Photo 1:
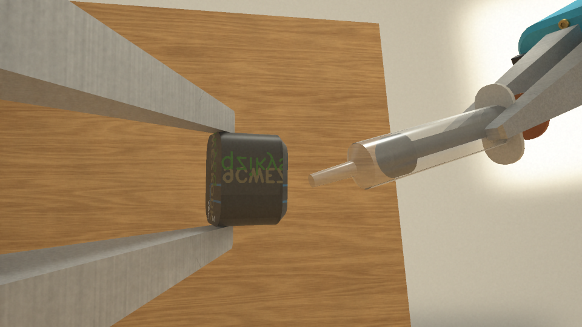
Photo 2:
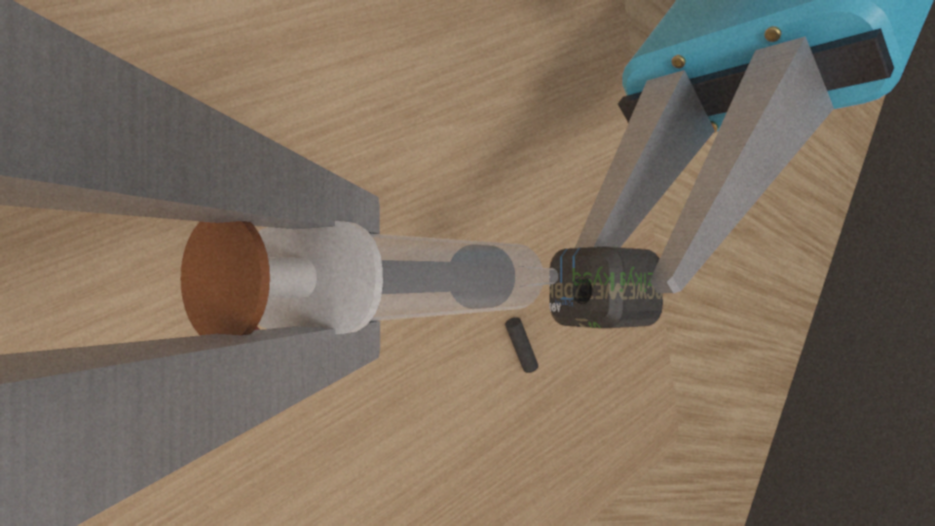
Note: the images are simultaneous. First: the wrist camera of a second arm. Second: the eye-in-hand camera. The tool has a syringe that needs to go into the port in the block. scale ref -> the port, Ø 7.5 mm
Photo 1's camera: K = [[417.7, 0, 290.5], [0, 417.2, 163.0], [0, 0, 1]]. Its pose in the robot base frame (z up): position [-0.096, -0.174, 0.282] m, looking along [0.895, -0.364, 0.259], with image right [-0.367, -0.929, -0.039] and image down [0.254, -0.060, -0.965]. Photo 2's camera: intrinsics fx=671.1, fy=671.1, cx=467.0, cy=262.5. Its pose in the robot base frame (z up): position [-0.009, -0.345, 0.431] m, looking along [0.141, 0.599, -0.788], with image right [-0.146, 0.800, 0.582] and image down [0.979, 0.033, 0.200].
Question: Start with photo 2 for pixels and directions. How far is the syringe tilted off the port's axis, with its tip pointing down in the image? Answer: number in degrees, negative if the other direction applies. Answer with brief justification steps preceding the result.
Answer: Tip at (551, 276)
50 mm back along its center line: (428, 276)
If it were straight, that would be at (383, 273)
The difference has a component of 3.9 px down in the image
At about 4.98 px/mm, that's 3.9 / 4.98 = 0.8 mm
Its rear end leans asin(0.8 / 50) = 1° that way, so its tip points up in the image
So: -1
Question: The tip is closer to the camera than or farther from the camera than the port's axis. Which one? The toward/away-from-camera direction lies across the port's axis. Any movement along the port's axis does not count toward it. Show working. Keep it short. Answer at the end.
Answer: Photo 2: tip at (551, 276), port at (581, 290)
Photo 1: tip at (311, 181), port at (276, 175)
Let g be the gap along the axis, d the offset away from photo 2's camera, and s the offset downward in photo 2
s ≈ -3.6 mm
In photo 2 it looks 7.6 mm out along the axis: 0.66 g + 0.75 d + 0.01 s = 7.6
In photo 1 it looks 10.4 mm out along the axis: 0.94 g + 0.01 d - 0.34 s = 10.4
Solving: g = 9.7 mm, d = 1.6 mm
So: farther
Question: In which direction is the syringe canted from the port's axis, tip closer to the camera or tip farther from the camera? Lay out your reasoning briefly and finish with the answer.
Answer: If it were straight, the syringe would be seen about 44° from end-on
It's seen about 28° from end-on
Its rear end leans 44 - 28 = 16° closer to the camera, so its tip points farther from the camera
So: farther
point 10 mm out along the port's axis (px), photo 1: (307, 175)
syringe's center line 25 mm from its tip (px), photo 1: (378, 160)
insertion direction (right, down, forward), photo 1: [-0.93, -0.02, -0.37]
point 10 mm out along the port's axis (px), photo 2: (554, 290)
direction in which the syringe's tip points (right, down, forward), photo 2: [0.58, 0.01, 0.82]
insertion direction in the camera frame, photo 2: [0.78, 0.03, 0.63]
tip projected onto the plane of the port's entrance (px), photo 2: (577, 276)
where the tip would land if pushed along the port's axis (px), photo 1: (280, 180)
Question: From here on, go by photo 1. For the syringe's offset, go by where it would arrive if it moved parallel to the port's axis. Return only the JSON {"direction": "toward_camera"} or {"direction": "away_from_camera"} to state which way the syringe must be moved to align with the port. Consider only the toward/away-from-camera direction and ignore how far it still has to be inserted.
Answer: {"direction": "away_from_camera"}
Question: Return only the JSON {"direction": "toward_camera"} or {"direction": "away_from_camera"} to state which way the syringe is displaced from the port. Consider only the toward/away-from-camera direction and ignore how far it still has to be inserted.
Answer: {"direction": "toward_camera"}
